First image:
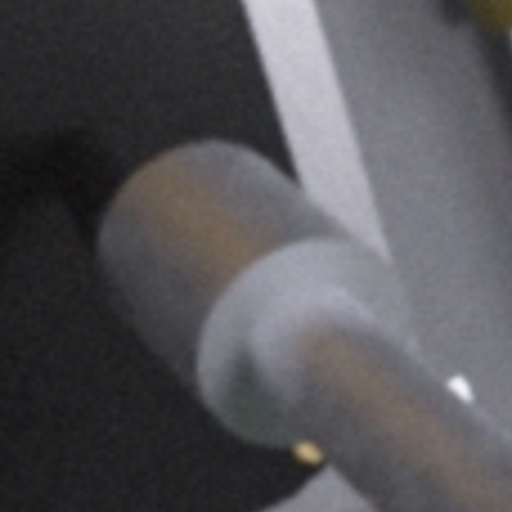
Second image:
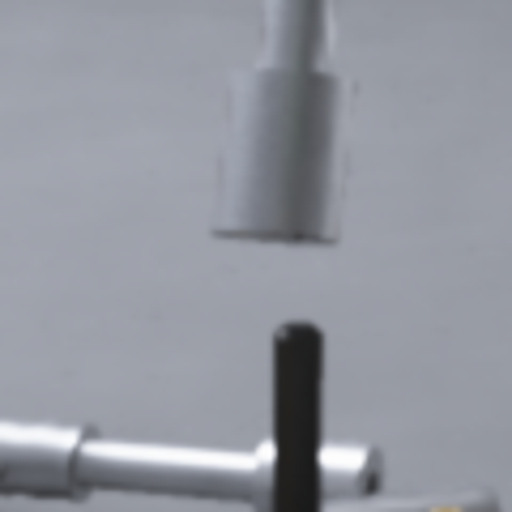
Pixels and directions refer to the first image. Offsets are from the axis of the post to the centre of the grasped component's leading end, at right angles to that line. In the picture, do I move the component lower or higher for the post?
Move it lower in the picture.
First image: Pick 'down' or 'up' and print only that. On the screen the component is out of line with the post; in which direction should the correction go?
down
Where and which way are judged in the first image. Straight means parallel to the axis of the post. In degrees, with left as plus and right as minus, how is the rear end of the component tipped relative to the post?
-14°
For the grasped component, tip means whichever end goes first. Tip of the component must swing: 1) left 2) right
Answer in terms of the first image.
2
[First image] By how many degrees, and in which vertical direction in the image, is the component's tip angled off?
9° up
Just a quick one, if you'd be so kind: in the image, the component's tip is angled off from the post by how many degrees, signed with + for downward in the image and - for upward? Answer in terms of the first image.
-9°
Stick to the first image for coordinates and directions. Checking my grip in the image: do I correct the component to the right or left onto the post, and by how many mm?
Left, 4 mm
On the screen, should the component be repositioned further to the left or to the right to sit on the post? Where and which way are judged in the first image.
It should be repositioned further to the left.
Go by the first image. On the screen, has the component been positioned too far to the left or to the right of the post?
It has been positioned too far to the right.
